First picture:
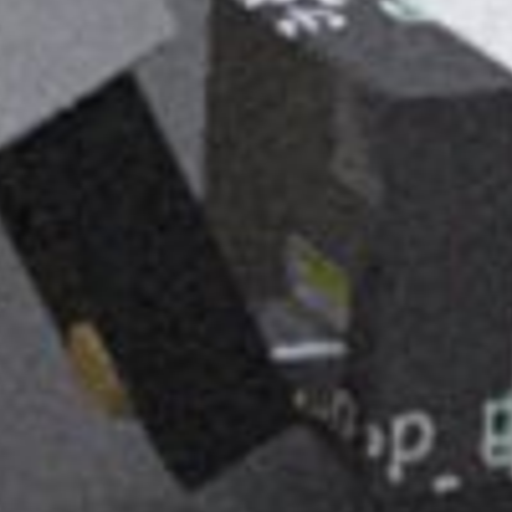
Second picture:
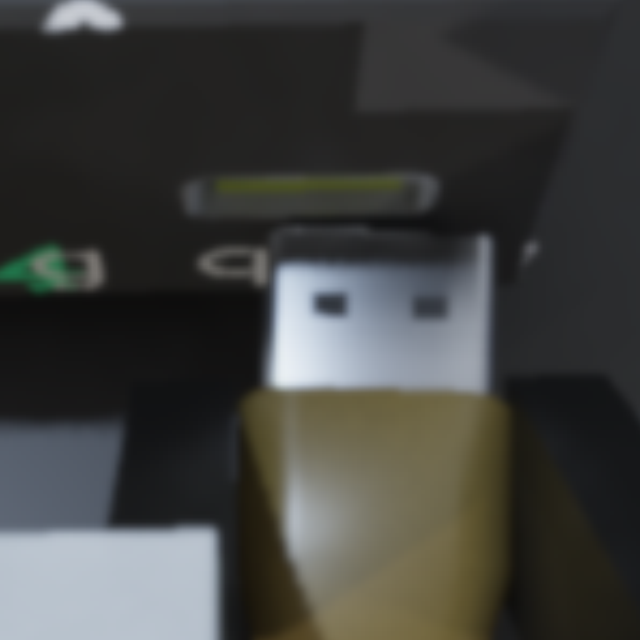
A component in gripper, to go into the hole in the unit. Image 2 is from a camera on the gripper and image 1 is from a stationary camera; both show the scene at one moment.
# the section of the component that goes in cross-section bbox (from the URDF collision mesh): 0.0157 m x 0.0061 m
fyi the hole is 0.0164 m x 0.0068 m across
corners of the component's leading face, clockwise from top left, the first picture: (298, 295), (347, 343), (344, 391), (296, 342)
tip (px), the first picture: (321, 343)

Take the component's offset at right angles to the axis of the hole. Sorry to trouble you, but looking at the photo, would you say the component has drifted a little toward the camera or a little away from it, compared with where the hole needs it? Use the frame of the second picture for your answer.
away

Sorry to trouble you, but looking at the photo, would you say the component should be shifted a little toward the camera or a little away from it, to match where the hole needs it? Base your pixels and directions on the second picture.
toward
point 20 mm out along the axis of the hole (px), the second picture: (317, 482)
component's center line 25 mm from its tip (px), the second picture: (371, 597)

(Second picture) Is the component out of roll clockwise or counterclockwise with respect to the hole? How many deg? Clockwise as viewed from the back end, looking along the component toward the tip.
0°
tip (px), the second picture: (379, 244)
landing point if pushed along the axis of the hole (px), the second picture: (378, 222)

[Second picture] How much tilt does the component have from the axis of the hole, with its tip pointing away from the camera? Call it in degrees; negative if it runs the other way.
0
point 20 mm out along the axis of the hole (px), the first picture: (166, 304)
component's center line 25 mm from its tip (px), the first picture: (124, 366)
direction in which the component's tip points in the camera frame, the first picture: [0.92, -0.04, 0.39]
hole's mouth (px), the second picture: (310, 196)
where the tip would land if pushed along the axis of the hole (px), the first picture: (333, 341)
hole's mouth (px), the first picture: (318, 284)
